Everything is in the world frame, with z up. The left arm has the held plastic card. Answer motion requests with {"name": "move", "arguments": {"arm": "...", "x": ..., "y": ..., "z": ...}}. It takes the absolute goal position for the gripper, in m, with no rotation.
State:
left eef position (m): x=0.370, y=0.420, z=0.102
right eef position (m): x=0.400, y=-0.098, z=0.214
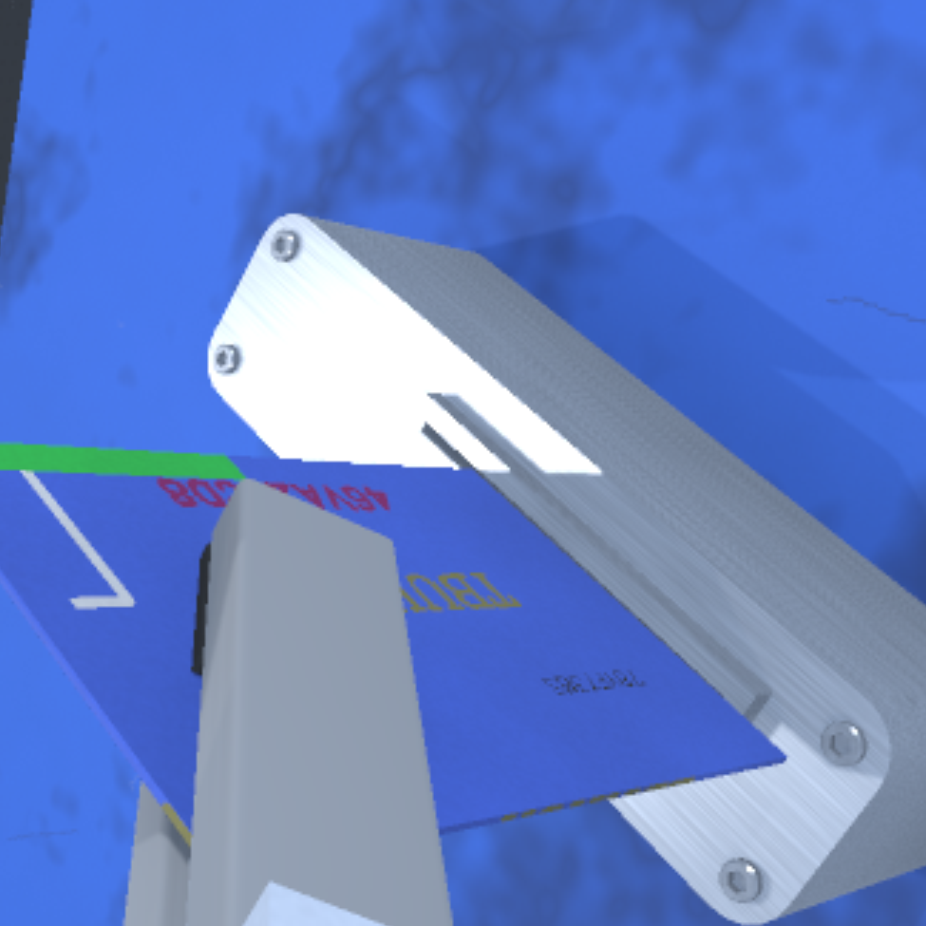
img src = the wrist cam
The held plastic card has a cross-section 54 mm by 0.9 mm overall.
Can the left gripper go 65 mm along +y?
{"name": "move", "arguments": {"arm": "left", "x": 0.370, "y": 0.485, "z": 0.102}}
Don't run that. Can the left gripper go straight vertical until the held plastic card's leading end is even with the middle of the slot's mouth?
{"name": "move", "arguments": {"arm": "left", "x": 0.370, "y": 0.420, "z": 0.102}}
